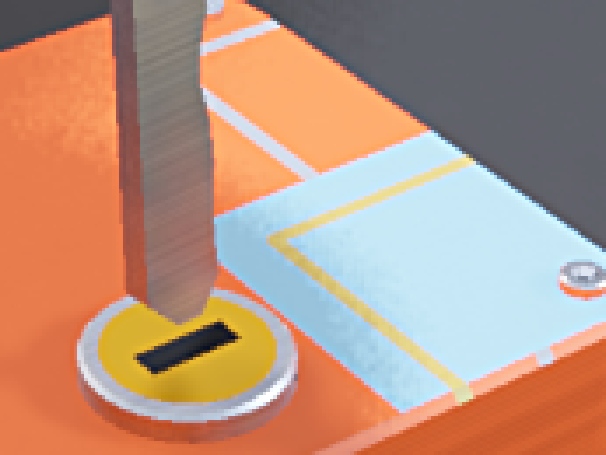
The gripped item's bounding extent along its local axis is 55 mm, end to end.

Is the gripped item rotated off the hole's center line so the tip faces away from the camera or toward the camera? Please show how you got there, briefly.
If it were straight, the gripped item would be seen about 54° from end-on
It's seen about 57° from end-on
Its top leans 57 - 54 = 3° away from the camera, so its tip points toward the camera
Answer: toward

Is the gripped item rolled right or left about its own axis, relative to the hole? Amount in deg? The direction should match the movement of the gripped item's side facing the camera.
right, 6°

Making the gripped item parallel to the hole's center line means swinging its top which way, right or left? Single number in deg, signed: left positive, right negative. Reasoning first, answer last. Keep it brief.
Tip at (178, 313)
20 mm back along its center line: (168, 88)
If it were straight, that would be at (180, 97)
The difference has a component of 11.7 px left
At about 13.23 px/mm, that's 11.7 / 13.23 = 0.9 mm
Its top leans asin(0.9 / 20) = 3° that way, so its tip points right
Answer: -3

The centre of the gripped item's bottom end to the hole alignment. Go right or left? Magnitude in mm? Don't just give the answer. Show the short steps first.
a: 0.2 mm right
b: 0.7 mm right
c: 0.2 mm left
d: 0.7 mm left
Tip at (178, 313), hole at (187, 348)
Gap along the axis ≈ 3.7 mm
Pushed straight in, it lands at (178, 351)
Its miss has a component of 8.5 px left
Scale that way ≈ 12.63 px/mm
Offset = 8.5 / 12.63 = 0.7 mm
Answer: b
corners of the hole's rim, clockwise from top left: (131, 357), (219, 320), (242, 339), (153, 376)
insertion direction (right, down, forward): [0.01, 0.89, 0.46]
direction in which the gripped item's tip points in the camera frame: [0.05, 0.92, 0.40]
